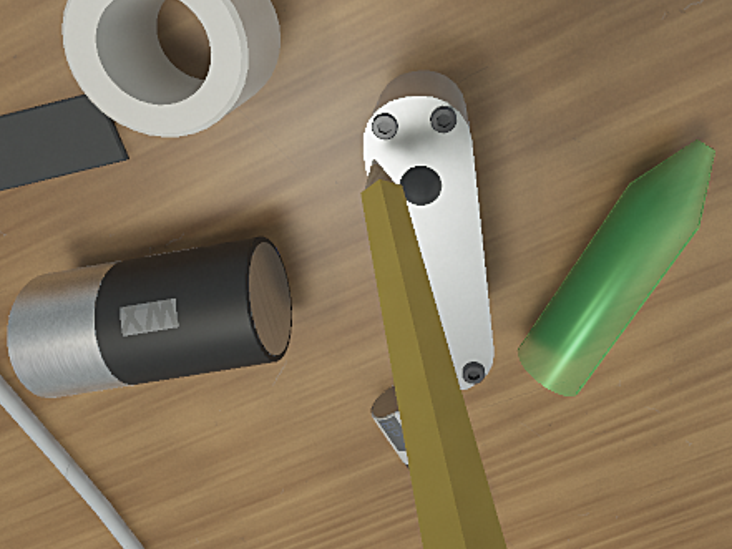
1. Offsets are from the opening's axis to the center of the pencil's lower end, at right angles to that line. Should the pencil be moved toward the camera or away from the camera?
away from the camera

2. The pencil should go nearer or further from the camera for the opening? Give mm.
Further, 5.3 mm.

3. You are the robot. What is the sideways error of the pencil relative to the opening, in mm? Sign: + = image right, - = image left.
-10.8 mm

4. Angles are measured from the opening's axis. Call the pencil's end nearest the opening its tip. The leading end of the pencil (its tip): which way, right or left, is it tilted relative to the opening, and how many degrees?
Left, 13°

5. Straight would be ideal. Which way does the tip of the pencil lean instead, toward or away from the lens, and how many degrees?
Toward the lens, 9°
